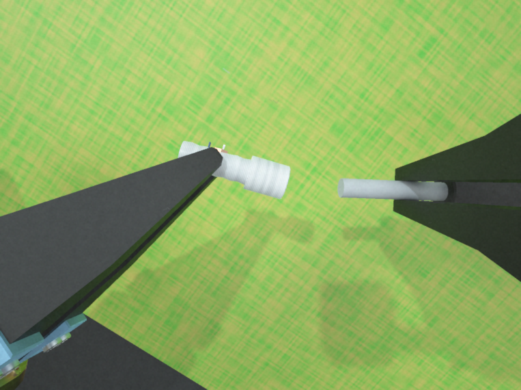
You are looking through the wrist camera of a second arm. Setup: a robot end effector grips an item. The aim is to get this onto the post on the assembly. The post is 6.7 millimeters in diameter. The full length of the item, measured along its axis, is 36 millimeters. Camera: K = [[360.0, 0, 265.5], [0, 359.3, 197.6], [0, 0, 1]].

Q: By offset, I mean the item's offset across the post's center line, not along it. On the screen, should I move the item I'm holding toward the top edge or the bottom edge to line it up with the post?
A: bottom
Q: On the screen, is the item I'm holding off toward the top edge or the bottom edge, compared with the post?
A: top
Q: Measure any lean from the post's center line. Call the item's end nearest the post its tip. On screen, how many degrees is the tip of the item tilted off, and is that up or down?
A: 14°, down
